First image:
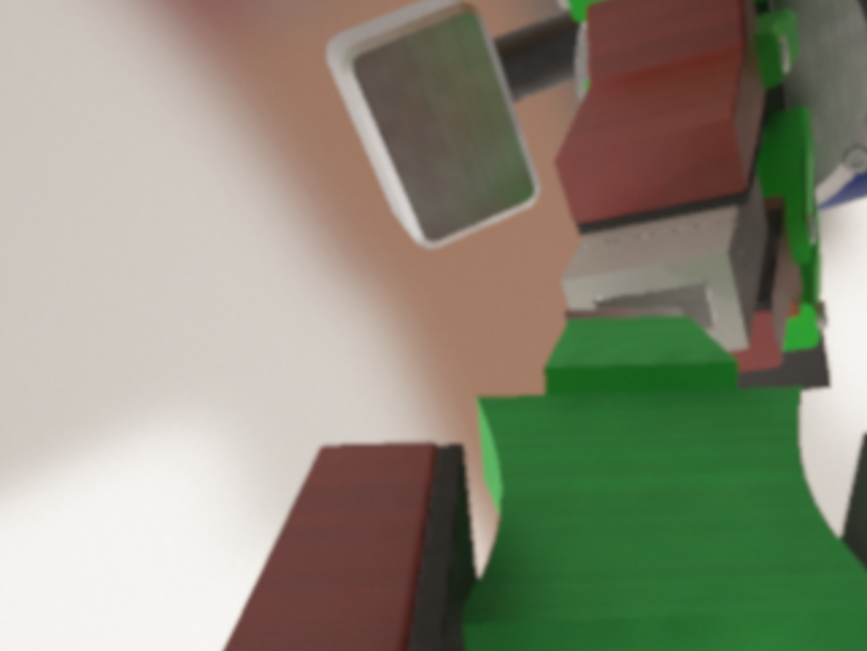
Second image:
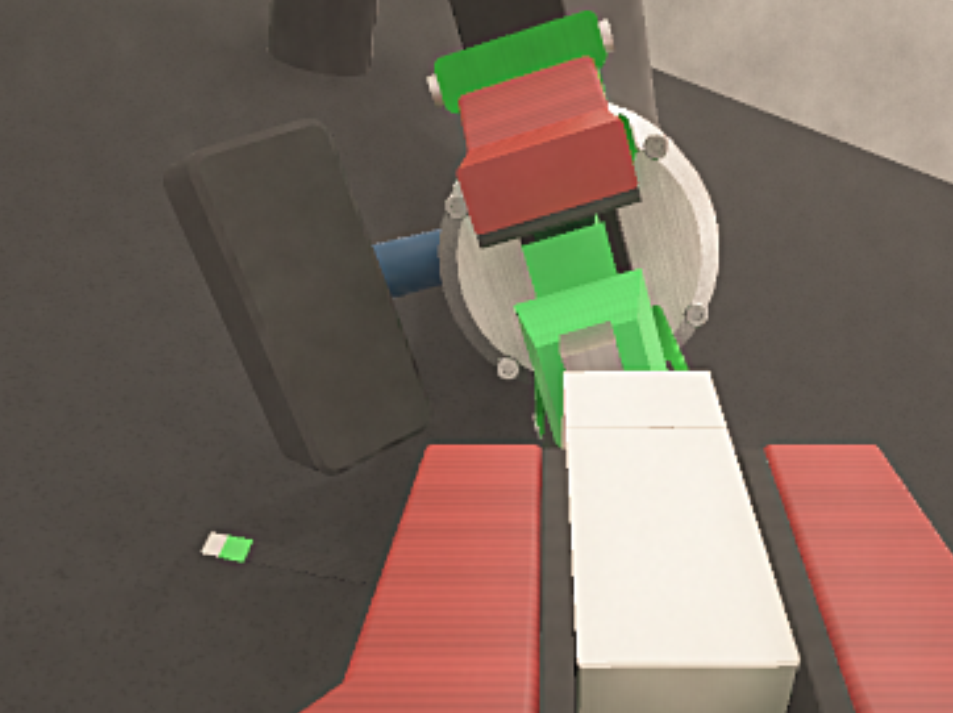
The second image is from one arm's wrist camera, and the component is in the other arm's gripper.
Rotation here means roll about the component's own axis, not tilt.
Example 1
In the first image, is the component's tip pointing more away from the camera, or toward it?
away
